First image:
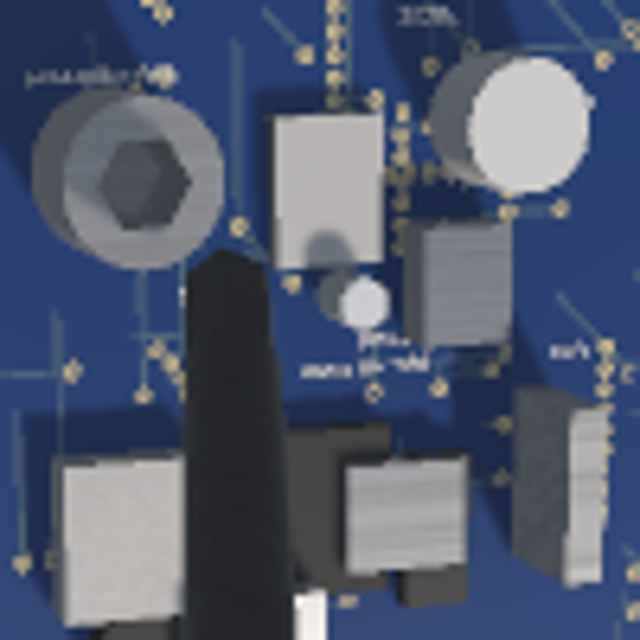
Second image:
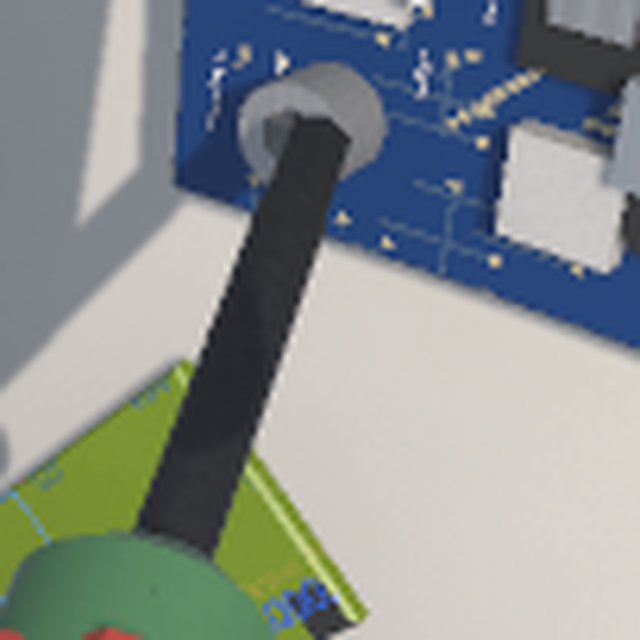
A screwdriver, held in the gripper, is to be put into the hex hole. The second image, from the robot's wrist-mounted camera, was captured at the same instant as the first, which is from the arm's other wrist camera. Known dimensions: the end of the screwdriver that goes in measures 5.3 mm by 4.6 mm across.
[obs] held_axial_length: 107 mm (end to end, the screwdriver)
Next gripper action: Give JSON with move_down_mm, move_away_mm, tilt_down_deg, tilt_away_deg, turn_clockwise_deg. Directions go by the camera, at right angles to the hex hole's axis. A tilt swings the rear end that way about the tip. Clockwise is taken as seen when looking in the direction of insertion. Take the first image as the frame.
{"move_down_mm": -3.6, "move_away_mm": -5.0, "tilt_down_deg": -23, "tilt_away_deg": 9, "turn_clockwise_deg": -20}
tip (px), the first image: (228, 287)
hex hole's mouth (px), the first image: (144, 184)
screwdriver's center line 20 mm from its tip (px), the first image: (234, 464)
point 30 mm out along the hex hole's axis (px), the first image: (325, 249)
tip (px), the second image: (319, 137)
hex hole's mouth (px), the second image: (290, 139)
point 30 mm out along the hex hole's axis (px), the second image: (69, 255)
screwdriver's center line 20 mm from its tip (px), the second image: (259, 305)
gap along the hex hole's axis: 5.3 mm
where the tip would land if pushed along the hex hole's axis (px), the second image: (351, 120)
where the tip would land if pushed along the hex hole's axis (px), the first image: (199, 275)
